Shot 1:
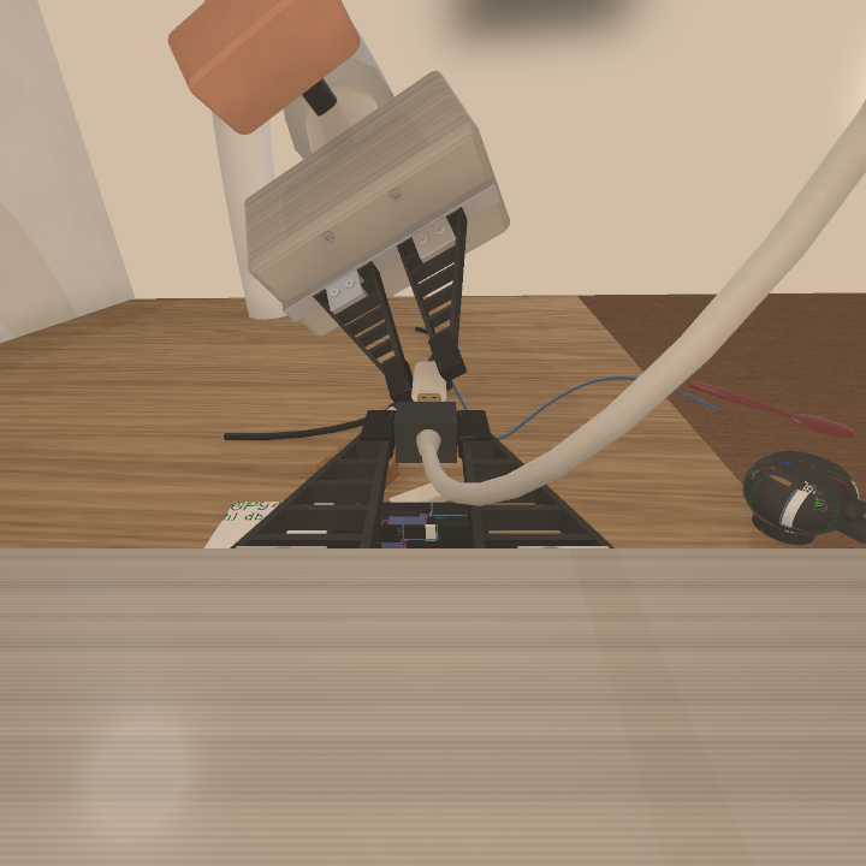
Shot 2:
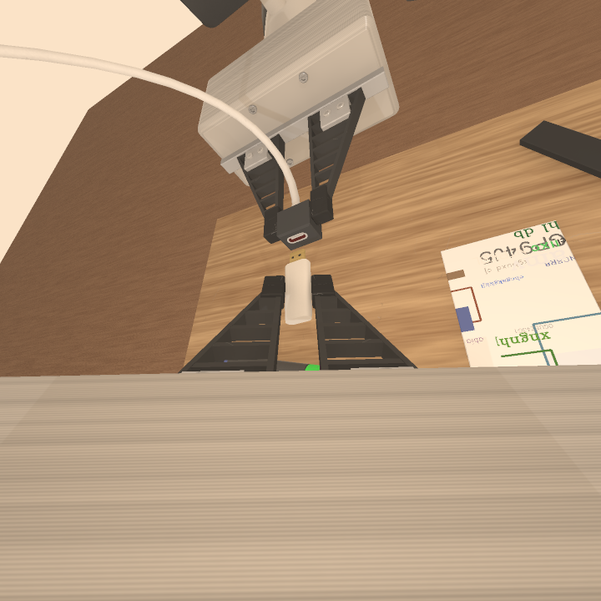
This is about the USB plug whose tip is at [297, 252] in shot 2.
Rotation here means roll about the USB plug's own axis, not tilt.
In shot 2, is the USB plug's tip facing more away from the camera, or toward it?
Away

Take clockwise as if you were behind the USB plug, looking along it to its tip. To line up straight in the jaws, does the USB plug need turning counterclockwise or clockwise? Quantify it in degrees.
Clockwise, 29°
